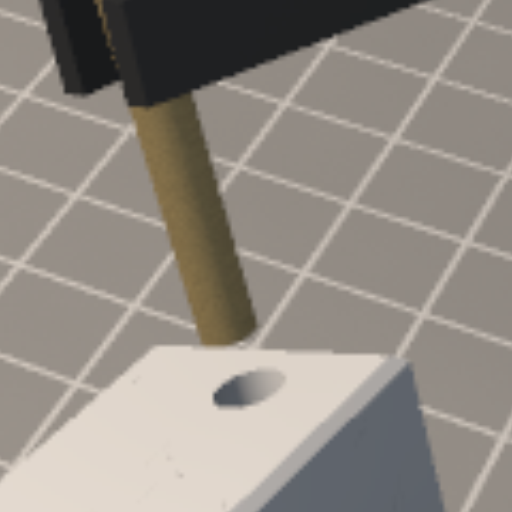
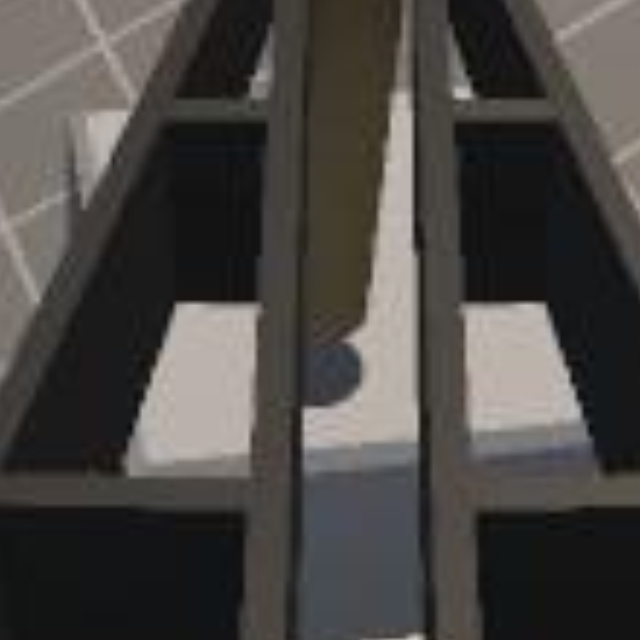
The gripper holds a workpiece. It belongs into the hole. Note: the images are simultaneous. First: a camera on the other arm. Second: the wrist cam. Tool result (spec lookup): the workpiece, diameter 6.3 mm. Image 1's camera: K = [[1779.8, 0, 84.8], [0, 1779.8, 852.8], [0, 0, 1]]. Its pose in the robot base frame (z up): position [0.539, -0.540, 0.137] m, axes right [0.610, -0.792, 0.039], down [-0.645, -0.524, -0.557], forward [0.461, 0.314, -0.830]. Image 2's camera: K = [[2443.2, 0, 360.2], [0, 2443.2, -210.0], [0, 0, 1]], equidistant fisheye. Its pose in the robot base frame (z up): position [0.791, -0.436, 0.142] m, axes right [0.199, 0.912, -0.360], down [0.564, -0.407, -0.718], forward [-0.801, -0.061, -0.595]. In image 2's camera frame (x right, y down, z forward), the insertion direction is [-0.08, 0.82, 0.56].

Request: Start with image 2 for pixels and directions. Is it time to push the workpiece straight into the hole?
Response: Yes. It's lined up and straight, so push it straight in.
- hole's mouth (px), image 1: (248, 388)
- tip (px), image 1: (229, 333)
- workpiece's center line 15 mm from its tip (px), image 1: (189, 198)
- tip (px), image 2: (324, 309)
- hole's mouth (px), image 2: (309, 367)
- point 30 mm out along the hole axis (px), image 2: (341, 65)
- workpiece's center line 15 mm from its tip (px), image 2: (340, 159)
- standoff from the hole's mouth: 6 mm
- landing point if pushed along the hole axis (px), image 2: (318, 368)
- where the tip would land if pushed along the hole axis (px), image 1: (245, 387)
